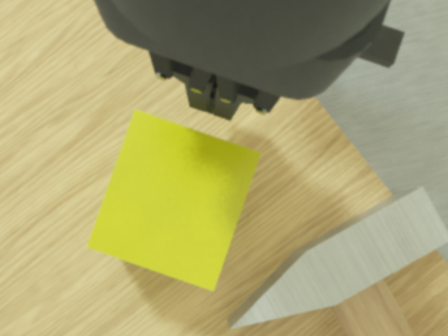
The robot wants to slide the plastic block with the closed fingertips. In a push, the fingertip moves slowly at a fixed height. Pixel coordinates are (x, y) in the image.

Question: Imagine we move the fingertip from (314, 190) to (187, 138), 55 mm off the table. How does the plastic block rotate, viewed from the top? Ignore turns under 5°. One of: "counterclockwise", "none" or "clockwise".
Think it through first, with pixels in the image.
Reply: In the image, it goes mostly left.
The center of mass is at (176, 203).
The push's line passes above the center of mass.
Pushing left, above the center of mass, turns it counterclockwise.
Answer: counterclockwise
